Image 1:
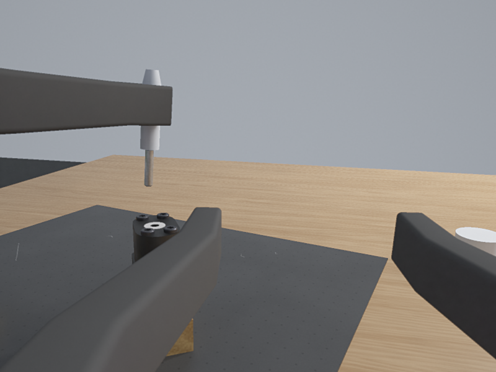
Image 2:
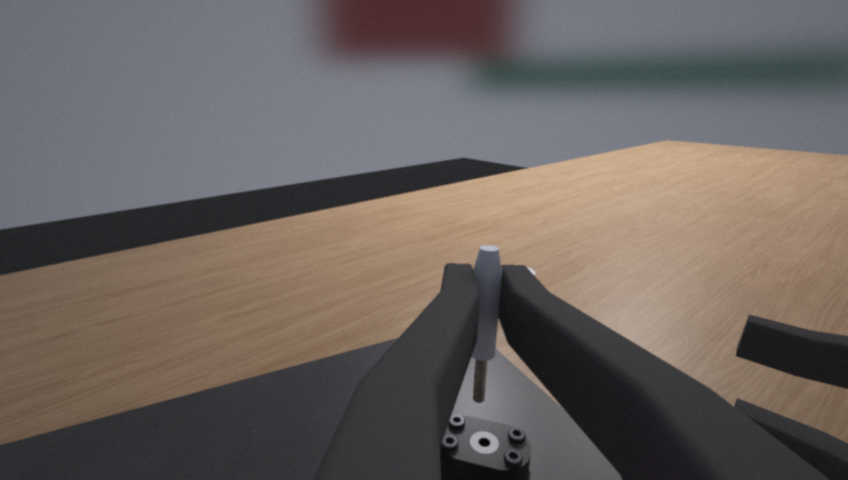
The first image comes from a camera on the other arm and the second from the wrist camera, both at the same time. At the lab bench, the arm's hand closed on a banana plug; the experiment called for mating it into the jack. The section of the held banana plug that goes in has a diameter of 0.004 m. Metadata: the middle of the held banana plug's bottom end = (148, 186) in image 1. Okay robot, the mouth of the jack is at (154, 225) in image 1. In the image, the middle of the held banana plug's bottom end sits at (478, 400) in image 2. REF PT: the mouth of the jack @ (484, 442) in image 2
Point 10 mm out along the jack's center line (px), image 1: (154, 205)
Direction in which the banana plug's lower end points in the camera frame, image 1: [-0.08, 0.97, 0.22]
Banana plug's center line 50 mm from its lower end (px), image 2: (488, 260)
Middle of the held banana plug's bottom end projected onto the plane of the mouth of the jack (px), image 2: (476, 445)
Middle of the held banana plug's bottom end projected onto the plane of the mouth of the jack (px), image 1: (149, 224)
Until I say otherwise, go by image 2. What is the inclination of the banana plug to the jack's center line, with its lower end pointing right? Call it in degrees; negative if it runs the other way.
-1
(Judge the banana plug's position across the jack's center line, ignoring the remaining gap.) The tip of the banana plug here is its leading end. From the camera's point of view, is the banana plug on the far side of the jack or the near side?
The near side
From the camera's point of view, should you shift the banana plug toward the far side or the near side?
The far side
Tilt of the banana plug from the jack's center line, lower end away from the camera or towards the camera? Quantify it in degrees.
Towards, 4°
